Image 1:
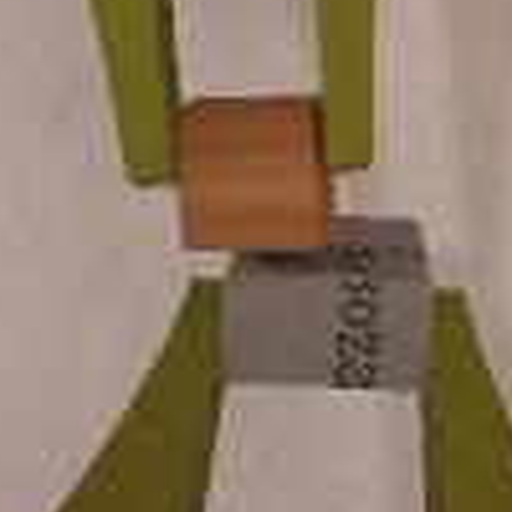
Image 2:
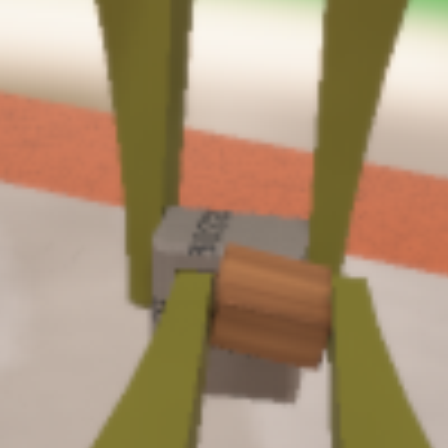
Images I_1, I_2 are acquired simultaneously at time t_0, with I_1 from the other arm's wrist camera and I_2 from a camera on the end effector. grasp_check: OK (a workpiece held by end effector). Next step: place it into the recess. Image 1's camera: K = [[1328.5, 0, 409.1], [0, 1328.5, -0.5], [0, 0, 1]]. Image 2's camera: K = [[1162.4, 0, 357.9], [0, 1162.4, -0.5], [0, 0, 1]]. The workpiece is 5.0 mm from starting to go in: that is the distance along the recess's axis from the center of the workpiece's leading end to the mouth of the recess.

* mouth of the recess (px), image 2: [226, 296]
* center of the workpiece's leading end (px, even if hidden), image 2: [272, 275]
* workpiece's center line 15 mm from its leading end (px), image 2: [270, 319]
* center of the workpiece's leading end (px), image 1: [261, 240]

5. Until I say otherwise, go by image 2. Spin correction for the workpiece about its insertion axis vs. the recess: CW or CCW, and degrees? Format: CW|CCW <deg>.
CCW 13.6

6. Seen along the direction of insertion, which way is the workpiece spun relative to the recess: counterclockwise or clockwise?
It's spun clockwise.

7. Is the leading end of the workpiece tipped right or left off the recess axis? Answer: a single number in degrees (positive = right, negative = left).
-7.2

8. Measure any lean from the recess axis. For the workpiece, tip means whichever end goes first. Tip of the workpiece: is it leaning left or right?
Left.
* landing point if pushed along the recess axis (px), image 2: [276, 262]
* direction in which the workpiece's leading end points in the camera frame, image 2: [-0.05, -0.30, 0.95]
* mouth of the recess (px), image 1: [327, 258]
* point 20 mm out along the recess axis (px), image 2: [205, 355]
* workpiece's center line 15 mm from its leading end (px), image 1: [252, 139]

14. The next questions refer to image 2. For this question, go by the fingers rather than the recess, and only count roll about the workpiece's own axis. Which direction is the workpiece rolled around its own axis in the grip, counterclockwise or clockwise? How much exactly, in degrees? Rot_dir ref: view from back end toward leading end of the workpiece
13.6° clockwise
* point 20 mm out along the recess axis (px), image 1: [334, 129]
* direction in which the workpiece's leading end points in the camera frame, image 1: [0.07, 0.99, 0.14]
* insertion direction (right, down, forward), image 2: [0.08, -0.30, 0.95]
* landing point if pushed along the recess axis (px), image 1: [259, 274]

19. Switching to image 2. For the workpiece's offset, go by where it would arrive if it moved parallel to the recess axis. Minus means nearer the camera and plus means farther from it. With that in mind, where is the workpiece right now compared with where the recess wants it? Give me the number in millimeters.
-11 mm

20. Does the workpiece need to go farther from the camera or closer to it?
Farther from the camera, by 11 mm.

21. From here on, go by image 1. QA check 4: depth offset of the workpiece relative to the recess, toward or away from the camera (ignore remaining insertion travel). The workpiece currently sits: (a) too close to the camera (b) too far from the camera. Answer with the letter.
a

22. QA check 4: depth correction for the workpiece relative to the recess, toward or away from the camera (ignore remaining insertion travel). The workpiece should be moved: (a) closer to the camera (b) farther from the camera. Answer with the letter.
b
